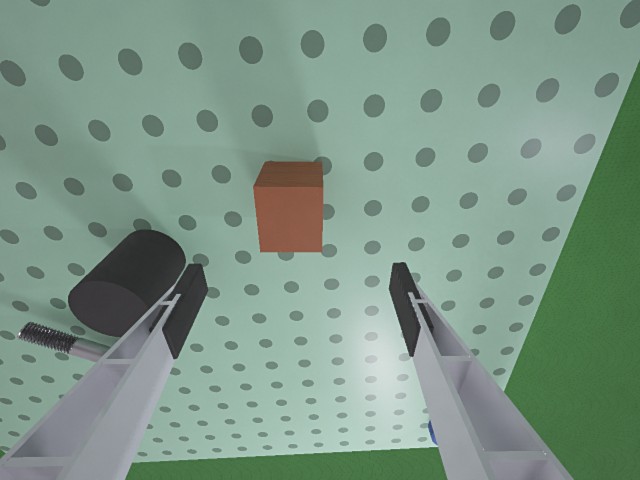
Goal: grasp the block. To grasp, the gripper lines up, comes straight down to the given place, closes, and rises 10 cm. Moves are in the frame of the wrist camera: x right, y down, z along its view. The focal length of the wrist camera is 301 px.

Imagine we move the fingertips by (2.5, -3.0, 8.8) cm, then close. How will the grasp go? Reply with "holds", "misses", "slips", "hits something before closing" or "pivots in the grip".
hits something before closing

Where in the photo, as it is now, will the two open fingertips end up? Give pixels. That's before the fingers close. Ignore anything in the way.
(276, 226) and (395, 226)

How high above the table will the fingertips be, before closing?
3.1 cm

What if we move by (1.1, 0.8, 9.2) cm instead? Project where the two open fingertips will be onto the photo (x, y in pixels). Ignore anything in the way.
(260, 273) and (377, 272)

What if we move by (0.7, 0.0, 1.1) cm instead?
(225, 274) and (398, 273)

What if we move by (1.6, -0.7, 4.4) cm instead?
(253, 259) and (398, 258)

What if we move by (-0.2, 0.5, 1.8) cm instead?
(213, 281) and (379, 280)
